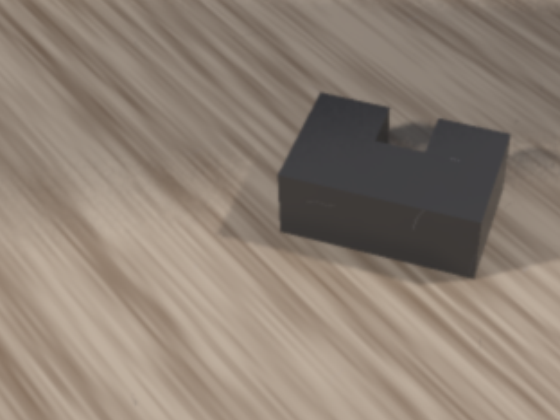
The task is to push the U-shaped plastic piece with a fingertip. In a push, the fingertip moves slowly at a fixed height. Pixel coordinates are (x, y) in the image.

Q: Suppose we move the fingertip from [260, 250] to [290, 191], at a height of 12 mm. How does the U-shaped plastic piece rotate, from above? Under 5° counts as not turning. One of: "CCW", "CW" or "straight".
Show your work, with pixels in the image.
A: In the image, it goes mostly up.
The center of mass is at [393, 186]. Projected to the push's height, it's at [393, 191].
The push's line passes left of the center of mass.
Pushing up, left of the center of mass, turns it clockwise.
Answer: CW
